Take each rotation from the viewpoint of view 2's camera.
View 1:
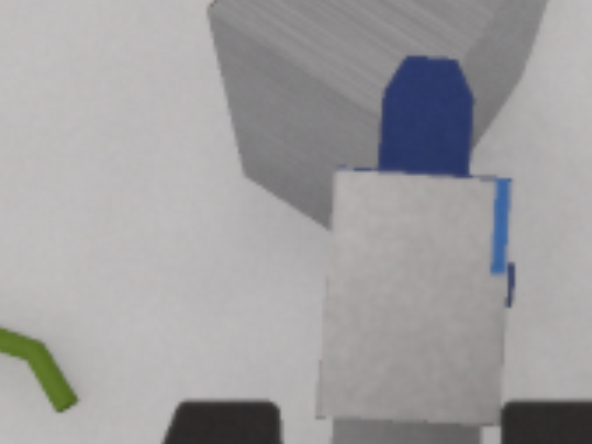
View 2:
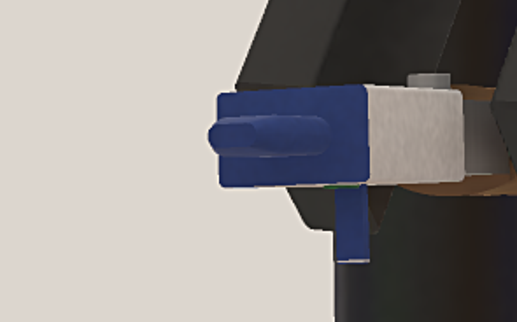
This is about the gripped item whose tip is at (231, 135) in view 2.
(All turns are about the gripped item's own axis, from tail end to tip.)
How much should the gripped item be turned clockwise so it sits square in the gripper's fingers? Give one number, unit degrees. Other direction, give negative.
7
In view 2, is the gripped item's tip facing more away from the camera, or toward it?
Toward
